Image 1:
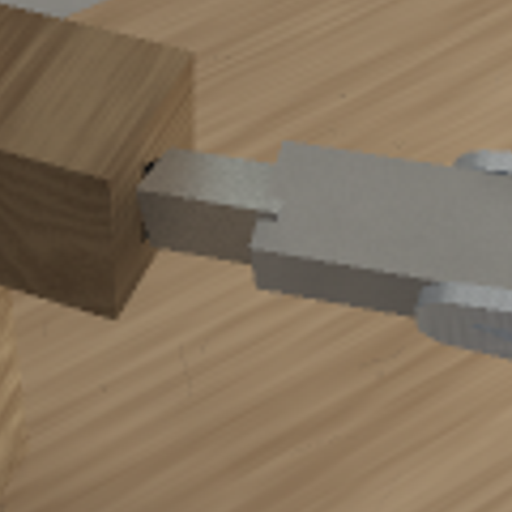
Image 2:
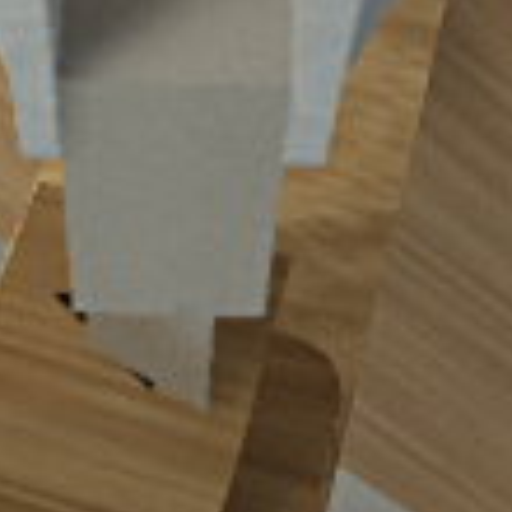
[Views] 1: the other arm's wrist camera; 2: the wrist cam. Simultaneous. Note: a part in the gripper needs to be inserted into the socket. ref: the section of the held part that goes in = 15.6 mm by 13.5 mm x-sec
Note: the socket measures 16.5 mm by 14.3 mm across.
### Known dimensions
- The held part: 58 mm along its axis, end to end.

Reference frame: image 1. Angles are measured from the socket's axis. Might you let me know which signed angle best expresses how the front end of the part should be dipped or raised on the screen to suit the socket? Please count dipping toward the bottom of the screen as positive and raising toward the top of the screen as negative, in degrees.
-6°
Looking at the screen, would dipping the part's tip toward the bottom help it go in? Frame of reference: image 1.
No
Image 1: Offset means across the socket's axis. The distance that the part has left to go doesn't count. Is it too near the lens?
Yes
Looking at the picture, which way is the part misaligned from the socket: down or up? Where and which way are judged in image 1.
Down
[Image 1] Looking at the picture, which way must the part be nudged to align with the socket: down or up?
Up
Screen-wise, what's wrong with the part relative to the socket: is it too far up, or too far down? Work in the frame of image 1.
It's too far down on the screen.
